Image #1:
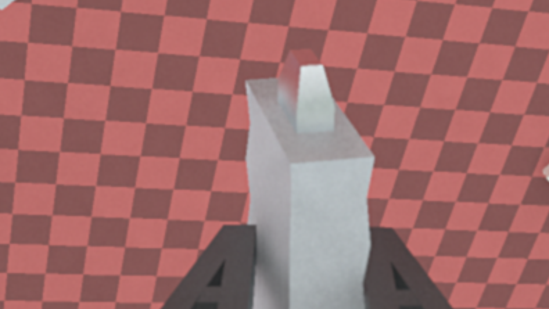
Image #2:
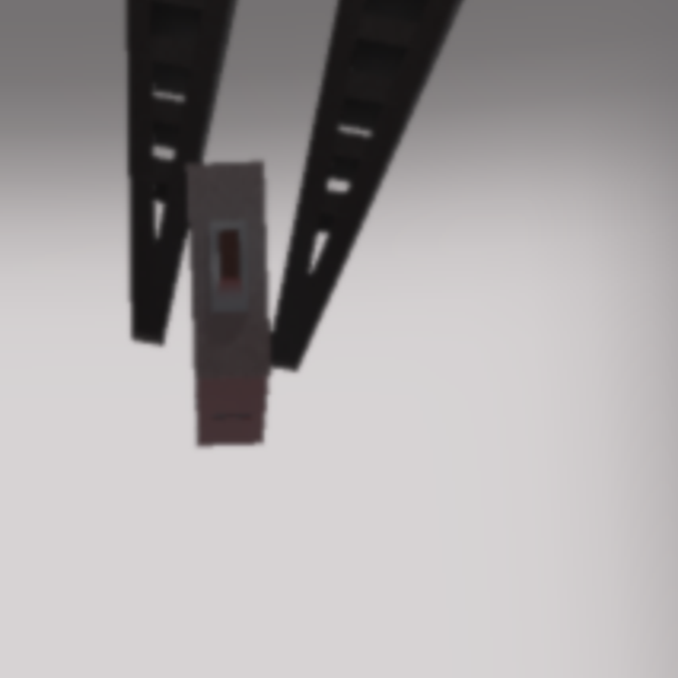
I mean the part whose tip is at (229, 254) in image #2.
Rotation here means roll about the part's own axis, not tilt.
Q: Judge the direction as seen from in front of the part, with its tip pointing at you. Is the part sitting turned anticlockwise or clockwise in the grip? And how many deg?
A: Anticlockwise, 13 deg
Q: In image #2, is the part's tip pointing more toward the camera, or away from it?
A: Toward
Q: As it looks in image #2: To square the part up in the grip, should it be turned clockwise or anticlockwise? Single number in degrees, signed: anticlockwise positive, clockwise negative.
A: -13
